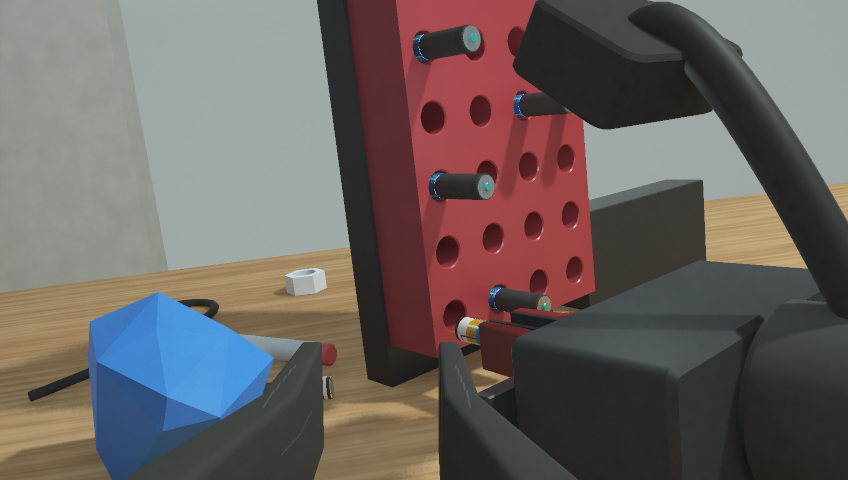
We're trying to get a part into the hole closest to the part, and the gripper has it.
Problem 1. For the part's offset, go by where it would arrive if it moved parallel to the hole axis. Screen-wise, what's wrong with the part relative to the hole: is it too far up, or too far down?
It's too far down on the screen.
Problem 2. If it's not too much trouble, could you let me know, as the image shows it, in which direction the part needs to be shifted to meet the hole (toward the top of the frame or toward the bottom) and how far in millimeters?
Toward the top of the frame, 4.7 mm
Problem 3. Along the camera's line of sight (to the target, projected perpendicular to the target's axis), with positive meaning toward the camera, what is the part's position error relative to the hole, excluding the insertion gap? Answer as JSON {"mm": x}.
{"mm": 1.2}
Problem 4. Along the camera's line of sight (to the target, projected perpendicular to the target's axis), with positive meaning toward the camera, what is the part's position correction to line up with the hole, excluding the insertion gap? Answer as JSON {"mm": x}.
{"mm": -1.2}
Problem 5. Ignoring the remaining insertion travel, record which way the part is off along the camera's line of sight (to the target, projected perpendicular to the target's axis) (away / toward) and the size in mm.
Toward, 1.2 mm
